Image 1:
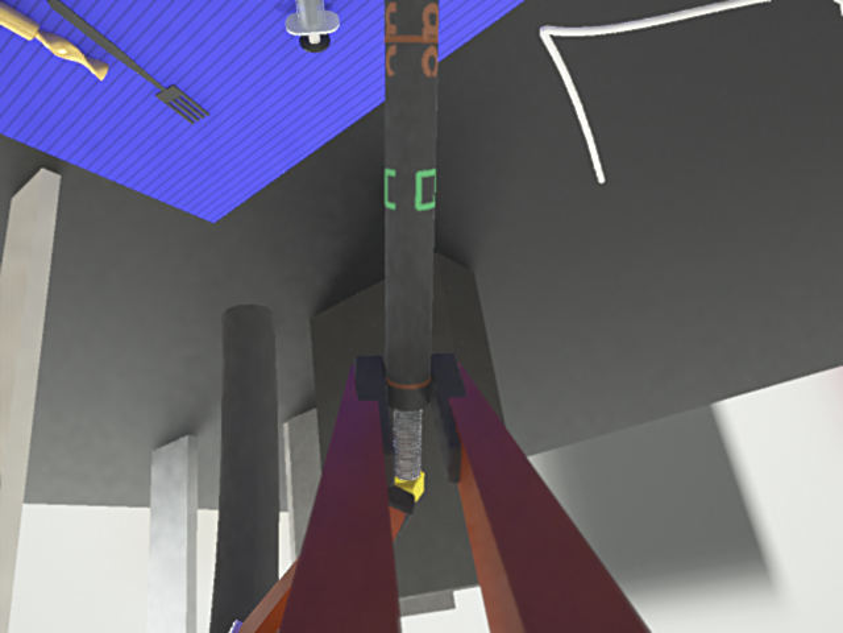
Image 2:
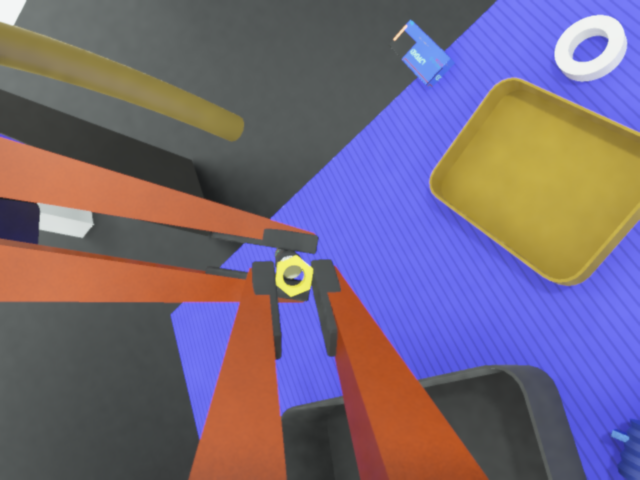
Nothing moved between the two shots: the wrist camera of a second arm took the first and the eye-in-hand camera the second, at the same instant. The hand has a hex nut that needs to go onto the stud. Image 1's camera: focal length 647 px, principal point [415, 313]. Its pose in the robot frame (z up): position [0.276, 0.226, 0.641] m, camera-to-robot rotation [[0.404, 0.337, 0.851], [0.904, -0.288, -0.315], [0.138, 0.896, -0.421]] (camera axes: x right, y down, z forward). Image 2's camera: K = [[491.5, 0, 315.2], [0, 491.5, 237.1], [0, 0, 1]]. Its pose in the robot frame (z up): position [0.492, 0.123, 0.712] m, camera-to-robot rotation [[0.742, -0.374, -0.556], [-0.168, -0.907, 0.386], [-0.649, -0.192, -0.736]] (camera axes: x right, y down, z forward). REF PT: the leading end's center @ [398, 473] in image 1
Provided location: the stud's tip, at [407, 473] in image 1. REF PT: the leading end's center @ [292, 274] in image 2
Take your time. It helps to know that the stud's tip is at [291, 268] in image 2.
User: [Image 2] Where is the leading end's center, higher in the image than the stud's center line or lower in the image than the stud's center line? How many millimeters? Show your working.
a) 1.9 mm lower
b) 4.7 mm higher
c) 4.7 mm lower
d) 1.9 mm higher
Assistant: Leading end at [292, 274], stud at [291, 268]
Gap along the axis ≈ 0.4 mm
Pushed straight on, it lands at [292, 274]
Its miss has a component of 6.6 px down in the image
Scale that way ≈ 3.52 px/mm
Offset = 6.6 / 3.52 = 1.9 mm
=> a
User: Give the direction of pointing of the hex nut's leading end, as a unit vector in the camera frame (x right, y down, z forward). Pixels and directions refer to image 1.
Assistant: [0.02, -0.91, -0.41]
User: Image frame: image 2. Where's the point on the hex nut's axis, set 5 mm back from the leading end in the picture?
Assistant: [294, 276]
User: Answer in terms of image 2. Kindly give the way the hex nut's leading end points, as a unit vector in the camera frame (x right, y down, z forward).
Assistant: [-0.13, 0.00, 0.99]
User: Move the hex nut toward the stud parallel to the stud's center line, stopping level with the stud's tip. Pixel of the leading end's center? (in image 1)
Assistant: [398, 472]
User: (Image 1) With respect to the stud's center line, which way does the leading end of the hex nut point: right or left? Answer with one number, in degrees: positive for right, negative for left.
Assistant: 0
